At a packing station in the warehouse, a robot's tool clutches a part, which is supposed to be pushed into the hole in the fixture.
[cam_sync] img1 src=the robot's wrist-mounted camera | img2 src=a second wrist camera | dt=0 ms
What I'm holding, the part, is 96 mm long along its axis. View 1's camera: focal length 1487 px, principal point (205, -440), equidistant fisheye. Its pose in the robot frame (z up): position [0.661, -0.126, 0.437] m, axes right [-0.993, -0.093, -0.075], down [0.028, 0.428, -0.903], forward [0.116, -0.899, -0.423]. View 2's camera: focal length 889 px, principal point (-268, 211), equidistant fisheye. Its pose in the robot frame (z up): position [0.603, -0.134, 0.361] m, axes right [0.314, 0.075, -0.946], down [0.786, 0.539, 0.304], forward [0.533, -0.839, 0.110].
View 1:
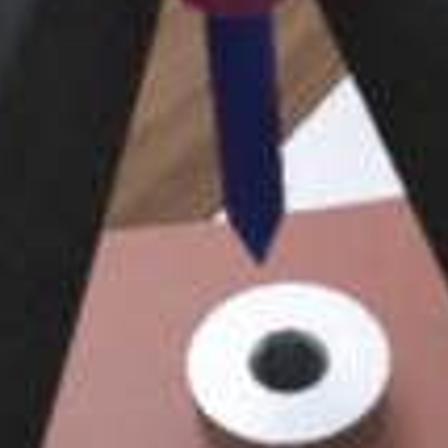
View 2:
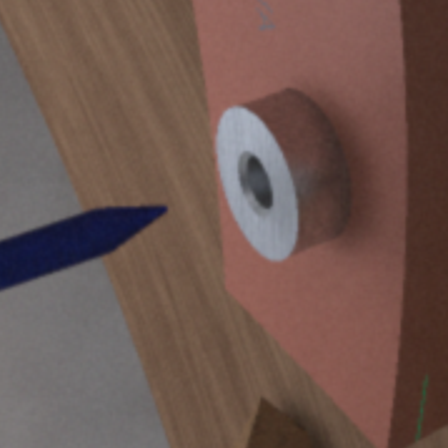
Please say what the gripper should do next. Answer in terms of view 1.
Move the part 2.0 mm to the right and 4.7 mm nearer to the camera. Then slide it straight in.
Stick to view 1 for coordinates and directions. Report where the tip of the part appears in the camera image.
(259, 263)
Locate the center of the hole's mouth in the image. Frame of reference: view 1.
(288, 360)
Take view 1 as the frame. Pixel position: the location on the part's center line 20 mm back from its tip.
(247, 123)
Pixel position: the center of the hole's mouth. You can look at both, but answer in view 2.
(255, 184)
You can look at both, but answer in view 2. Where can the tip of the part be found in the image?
(166, 208)
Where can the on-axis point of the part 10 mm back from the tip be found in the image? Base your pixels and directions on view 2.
(95, 233)
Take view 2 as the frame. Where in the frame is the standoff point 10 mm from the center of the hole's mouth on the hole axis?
(186, 209)
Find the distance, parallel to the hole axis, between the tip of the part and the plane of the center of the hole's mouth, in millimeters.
10.5 mm
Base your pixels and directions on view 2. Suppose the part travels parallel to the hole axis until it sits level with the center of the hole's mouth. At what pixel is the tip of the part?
(236, 182)
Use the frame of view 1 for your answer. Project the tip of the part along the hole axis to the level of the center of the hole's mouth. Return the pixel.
(265, 324)
